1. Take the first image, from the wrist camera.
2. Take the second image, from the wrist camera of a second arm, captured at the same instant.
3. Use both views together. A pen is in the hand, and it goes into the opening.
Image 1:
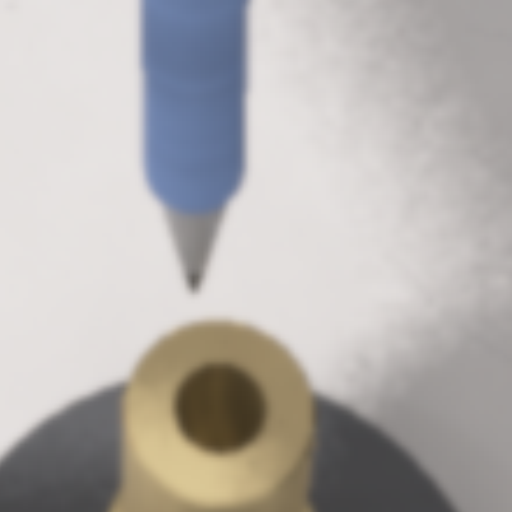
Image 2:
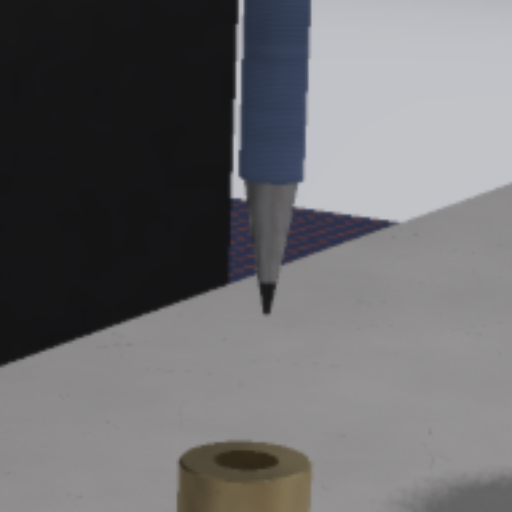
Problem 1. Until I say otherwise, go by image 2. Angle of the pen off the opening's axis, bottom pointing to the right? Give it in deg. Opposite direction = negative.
0
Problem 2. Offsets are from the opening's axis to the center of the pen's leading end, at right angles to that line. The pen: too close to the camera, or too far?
Too close
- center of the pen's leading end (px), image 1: [194, 290]
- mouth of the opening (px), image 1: [219, 408]
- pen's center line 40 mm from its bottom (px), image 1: [194, 42]
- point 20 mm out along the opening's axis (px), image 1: [225, 311]
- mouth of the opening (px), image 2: [246, 460]
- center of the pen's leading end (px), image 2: [266, 314]
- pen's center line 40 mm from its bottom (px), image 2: [275, 46]
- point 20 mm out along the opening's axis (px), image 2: [250, 334]
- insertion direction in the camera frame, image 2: [-0.09, 0.96, 0.26]
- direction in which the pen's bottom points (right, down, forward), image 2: [-0.09, 0.95, 0.30]
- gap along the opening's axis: 0.024 m
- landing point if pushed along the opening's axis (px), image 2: [260, 465]
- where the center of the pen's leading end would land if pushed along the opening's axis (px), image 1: [189, 406]
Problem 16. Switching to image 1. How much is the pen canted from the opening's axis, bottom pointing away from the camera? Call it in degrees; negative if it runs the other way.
-2
